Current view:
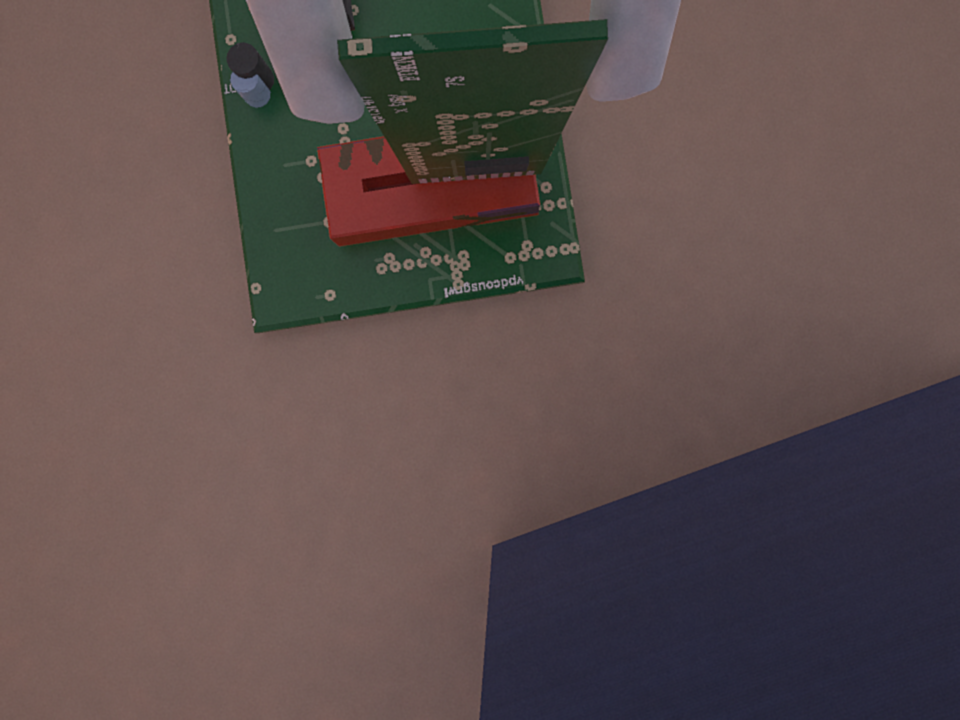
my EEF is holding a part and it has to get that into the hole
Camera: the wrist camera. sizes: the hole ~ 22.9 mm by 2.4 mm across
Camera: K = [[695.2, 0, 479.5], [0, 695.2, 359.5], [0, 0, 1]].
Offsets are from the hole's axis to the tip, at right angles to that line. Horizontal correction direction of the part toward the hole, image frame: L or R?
L

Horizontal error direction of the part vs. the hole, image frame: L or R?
R

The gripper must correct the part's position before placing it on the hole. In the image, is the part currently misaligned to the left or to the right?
To the right

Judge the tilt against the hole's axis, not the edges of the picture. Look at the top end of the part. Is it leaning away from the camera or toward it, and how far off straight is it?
Toward the camera, 8 degrees

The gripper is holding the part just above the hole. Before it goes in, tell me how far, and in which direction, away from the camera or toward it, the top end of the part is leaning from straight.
8 degrees, toward the camera

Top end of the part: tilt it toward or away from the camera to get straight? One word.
away

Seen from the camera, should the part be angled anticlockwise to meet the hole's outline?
Yes

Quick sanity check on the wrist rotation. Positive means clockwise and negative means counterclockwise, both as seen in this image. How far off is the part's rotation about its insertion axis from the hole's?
5°

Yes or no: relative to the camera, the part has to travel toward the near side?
No
